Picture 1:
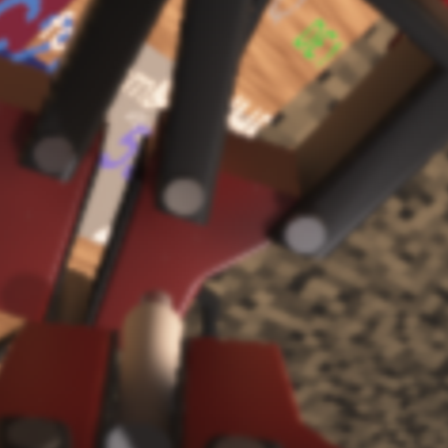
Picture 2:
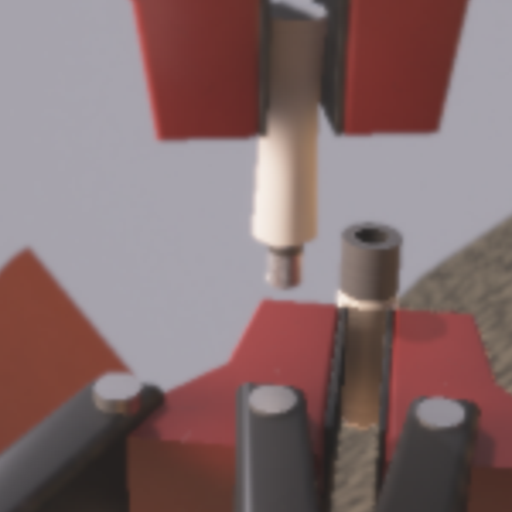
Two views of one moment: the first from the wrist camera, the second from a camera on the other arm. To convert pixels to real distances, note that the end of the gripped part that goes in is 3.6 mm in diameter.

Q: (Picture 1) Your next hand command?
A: Move the gripped part 10.6 mm left and 14.8 mm farther from the camera. Then guide it straight in.
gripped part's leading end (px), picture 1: x=155, y=302
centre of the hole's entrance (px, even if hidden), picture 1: x=50, y=384
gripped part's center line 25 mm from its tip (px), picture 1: x=141, y=428
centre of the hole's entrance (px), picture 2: x=372, y=235
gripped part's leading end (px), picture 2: x=284, y=281
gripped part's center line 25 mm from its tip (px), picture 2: x=291, y=47
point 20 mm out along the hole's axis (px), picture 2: x=381, y=69
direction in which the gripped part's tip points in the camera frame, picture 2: [-0.04, 0.93, 0.36]
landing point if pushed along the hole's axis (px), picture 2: x=283, y=301
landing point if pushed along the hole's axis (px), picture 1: x=156, y=292
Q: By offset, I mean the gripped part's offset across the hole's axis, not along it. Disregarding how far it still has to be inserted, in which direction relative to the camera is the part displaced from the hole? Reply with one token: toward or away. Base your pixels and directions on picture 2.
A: toward
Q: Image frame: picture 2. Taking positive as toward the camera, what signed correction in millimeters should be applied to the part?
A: -15.8 mm
